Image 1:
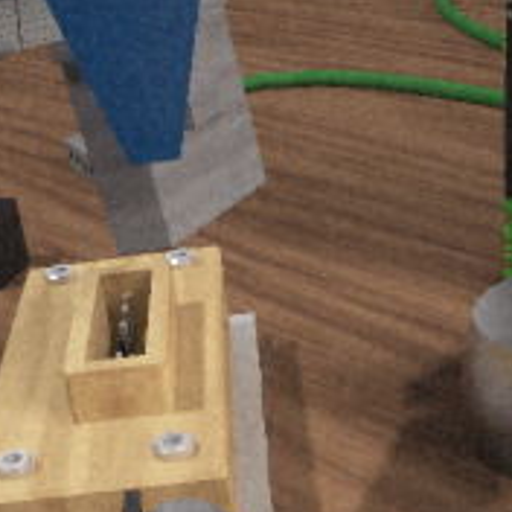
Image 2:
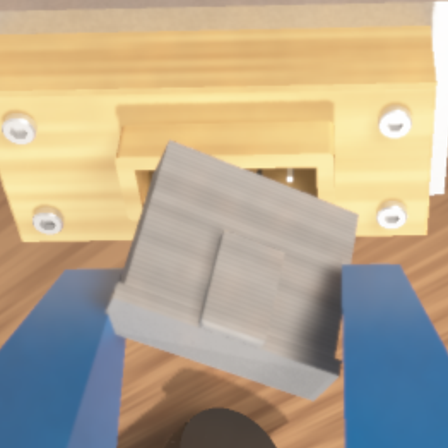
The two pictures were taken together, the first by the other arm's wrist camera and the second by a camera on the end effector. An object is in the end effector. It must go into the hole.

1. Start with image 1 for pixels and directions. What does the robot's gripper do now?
Tilt the object's rear end 7° right and 10° to the near side, pivoting on its leading end. Roll it 25° counterclockwise, as seen from its rear end. Shift the object 10.6 mm left and 6.4 mm to the far side. Then push it straight in.
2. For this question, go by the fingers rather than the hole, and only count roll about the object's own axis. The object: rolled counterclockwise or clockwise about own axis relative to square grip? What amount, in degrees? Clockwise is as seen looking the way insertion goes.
Clockwise, 25°
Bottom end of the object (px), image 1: (197, 218)
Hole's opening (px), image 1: (120, 312)
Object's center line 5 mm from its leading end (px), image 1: (185, 174)
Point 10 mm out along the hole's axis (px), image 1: (105, 234)
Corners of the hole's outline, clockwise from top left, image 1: (99, 275), (152, 268), (145, 355), (83, 362)
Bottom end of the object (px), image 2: (257, 191)
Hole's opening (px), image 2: (227, 188)
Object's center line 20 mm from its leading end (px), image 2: (223, 334)
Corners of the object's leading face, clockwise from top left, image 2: (169, 137), (359, 212), (336, 240), (154, 170)
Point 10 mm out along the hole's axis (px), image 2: (223, 241)
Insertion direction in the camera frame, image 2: [0.00, -0.75, 0.67]
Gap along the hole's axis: 12.6 mm
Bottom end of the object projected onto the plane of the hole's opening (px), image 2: (261, 123)
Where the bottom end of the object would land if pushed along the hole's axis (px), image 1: (212, 320)
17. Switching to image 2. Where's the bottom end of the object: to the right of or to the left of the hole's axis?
Right
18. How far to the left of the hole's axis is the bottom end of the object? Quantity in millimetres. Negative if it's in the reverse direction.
-3.7
